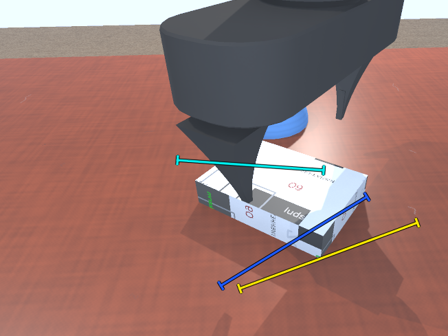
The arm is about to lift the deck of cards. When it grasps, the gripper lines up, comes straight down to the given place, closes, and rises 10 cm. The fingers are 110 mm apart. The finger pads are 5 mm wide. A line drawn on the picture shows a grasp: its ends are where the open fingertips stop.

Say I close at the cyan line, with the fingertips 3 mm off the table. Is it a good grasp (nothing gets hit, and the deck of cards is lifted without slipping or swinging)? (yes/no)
no
